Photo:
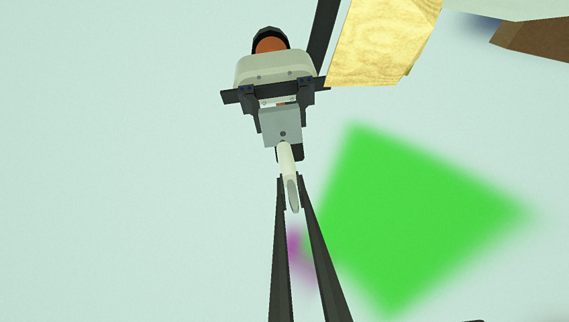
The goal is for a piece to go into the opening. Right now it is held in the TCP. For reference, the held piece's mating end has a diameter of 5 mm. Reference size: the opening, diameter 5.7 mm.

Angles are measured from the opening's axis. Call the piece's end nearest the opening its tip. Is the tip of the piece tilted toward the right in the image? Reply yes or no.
no
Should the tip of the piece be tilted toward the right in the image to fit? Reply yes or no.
yes
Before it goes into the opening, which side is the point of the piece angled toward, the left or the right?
It's angled toward the left.
